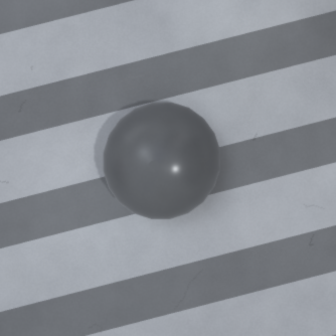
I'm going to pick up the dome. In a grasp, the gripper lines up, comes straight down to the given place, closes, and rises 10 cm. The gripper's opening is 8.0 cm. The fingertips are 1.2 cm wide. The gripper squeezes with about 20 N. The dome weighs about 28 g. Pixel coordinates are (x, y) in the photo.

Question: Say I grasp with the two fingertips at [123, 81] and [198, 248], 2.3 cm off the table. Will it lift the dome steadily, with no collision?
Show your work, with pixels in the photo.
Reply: Way in: clear.
The fingers overlap it by 0.5 cm from their tips.
They meet a corner or a slope.
That's too steep for friction to hold.
Answer: No
